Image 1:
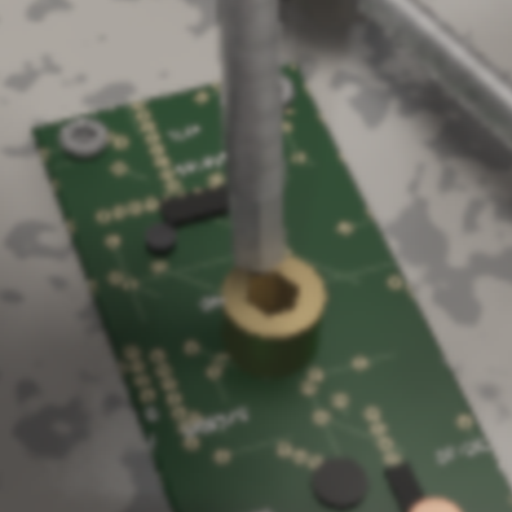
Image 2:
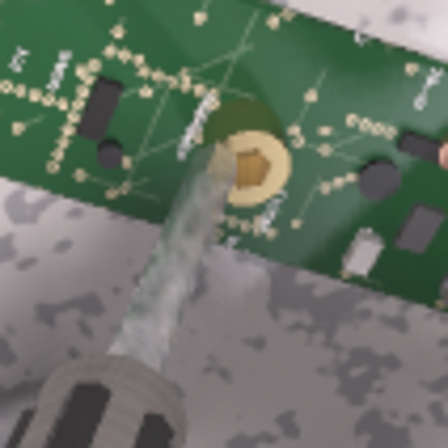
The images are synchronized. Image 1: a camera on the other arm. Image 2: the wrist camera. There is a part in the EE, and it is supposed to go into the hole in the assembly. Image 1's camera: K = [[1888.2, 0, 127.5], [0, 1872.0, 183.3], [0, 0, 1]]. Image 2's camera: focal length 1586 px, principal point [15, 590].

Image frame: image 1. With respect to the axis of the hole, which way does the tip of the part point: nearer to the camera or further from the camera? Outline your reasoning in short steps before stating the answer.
If it were straight, the part would be seen about 37° from end-on
It's seen about 53° from end-on
Its tail end leans 53 - 37 = 16° further from the camera, so its tip points nearer to the camera
Answer: Nearer
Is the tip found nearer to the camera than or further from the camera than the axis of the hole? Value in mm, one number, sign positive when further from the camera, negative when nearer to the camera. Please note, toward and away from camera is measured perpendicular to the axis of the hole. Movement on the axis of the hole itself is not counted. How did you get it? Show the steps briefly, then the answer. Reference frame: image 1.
Image 1: tip at [258, 258], hole at [273, 294]
Image 2: tip at [216, 163], hole at [248, 169]
Let g be the gap along the axis, d the offset away from image 1's camera, and s the offset to the right in image 1
s ≈ -1.8 mm
In image 1 it looks 3.9 mm out along the axis: 0.59 g + 0.81 d + 0.01 s = 3.9
In image 2 it looks -1.6 mm out along the axis: 0.52 g - 0.7 d - 0.49 s = -1.6
Solving: g = 0.9 mm, d = 4.2 mm
Answer: 4.2
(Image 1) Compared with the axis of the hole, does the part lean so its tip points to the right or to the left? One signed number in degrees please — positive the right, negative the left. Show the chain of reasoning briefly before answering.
Tip at [258, 258]
20 mm back along its center line: [251, 106]
If it were straight, that would be at [263, 140]
The difference has a component of 14.0 px to the left
At about 9.73 px/mm, that's 14.0 / 9.73 = 1.4 mm
Its tail end leans asin(1.4 / 20) = 4° that way, so its tip points to the right
Answer: 4
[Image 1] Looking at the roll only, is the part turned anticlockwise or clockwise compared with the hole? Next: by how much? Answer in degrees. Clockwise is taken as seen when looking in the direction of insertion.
Anticlockwise, 19°
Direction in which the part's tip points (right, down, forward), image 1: [0.07, 0.82, 0.57]
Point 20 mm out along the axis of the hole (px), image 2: [262, 254]
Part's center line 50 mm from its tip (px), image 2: [140, 349]
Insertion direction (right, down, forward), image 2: [0.01, -0.72, 0.70]
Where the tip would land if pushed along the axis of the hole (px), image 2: [216, 159]
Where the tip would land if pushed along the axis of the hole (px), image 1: [258, 263]
